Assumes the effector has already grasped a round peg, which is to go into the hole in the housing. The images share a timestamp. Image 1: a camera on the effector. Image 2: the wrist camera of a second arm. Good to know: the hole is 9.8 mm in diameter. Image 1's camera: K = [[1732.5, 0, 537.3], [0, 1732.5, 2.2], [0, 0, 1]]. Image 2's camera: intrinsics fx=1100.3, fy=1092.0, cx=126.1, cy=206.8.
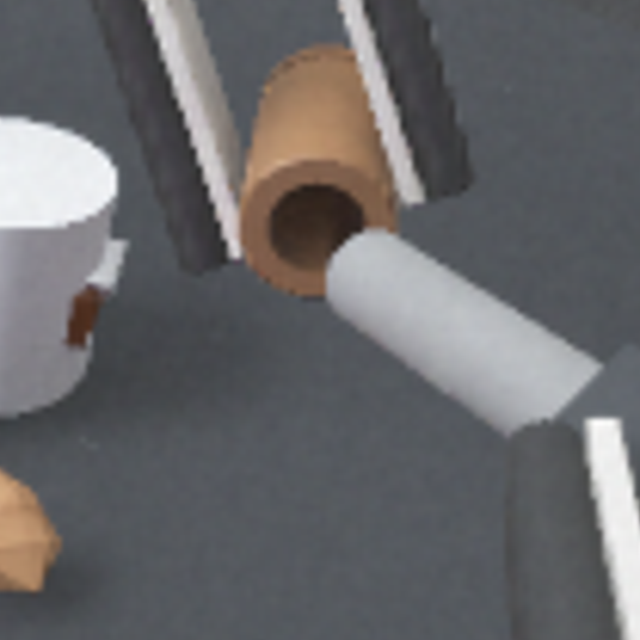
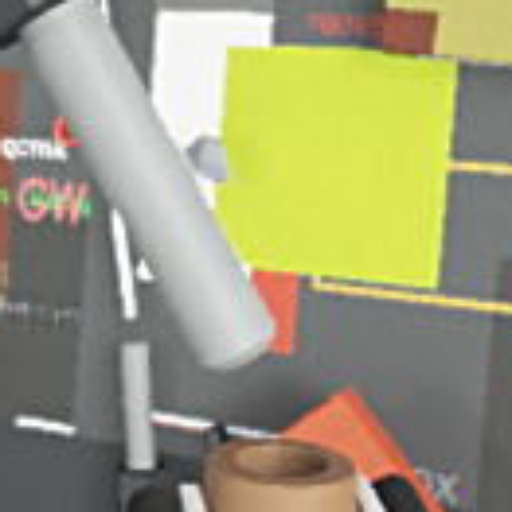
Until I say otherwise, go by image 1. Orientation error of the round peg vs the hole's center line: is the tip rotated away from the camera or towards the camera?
away
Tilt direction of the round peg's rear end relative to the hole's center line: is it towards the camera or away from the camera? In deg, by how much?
towards, 7 degrees
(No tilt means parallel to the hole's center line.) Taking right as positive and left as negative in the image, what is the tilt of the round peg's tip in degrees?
-30°
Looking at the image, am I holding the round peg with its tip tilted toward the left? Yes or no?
Yes
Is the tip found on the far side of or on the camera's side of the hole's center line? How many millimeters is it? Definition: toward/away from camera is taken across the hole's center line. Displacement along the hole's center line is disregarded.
camera's side, 1.3 mm
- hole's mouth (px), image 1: (317, 228)
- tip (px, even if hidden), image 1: (360, 270)
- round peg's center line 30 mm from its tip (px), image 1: (551, 399)
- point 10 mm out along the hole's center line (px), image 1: (313, 276)
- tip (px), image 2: (243, 356)
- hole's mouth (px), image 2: (281, 460)
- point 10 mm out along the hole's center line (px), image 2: (286, 365)
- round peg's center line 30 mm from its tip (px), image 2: (100, 97)
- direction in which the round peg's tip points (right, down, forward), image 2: [0.48, 0.87, 0.06]
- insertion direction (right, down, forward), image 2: [-0.03, 0.99, 0.11]
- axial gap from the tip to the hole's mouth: 10.9 mm
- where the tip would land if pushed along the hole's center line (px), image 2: (238, 459)
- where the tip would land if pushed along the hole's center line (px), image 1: (362, 219)
